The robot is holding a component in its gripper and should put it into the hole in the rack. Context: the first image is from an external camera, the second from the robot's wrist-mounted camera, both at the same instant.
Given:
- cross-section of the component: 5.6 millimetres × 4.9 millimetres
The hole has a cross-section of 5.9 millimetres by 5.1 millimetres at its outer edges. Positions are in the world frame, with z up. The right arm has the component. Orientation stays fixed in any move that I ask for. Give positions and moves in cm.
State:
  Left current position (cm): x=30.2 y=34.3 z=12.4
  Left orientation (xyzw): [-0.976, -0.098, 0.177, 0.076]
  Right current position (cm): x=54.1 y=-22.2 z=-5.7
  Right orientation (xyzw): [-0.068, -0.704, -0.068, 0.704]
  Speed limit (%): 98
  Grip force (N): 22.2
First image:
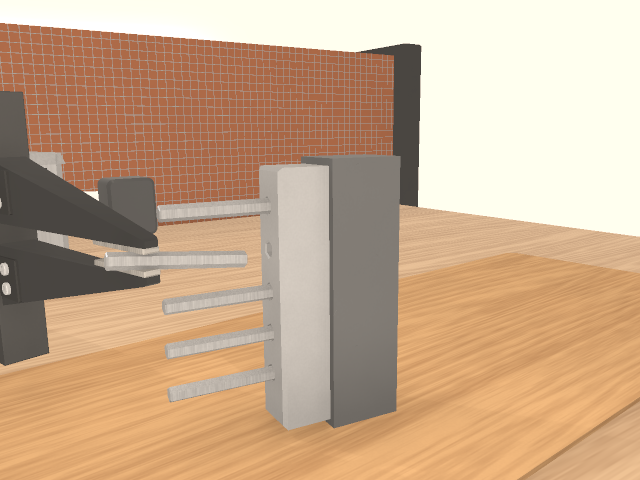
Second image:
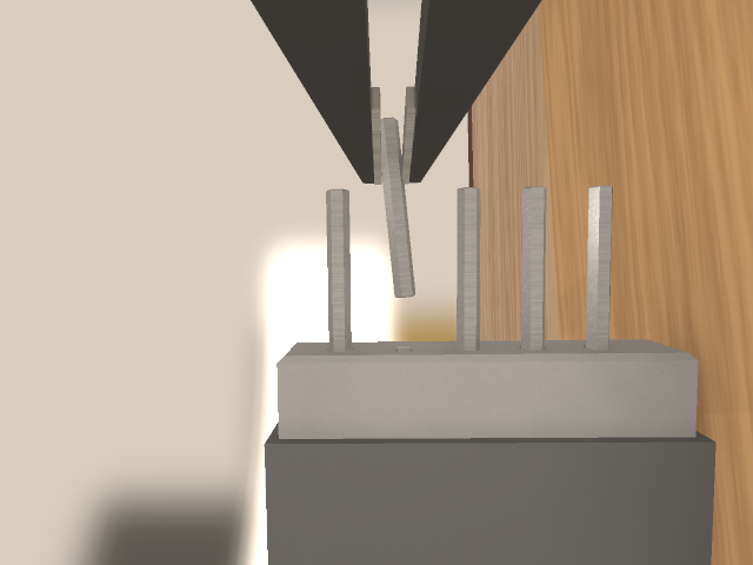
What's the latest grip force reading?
22.2 N

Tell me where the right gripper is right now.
x=54.1 y=-22.2 z=-5.7
